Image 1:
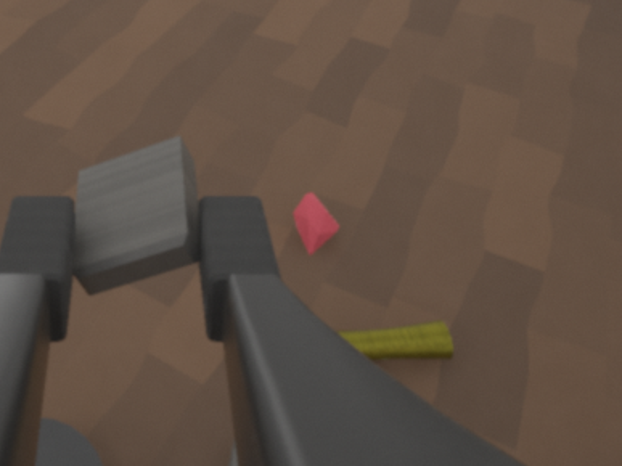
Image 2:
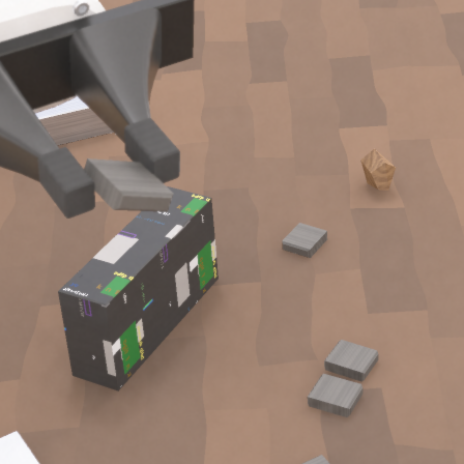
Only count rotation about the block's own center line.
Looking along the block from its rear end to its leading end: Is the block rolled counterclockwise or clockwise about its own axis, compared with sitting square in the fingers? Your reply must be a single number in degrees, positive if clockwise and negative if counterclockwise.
-24.7
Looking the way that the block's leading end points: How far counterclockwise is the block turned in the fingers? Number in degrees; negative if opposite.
+24.7
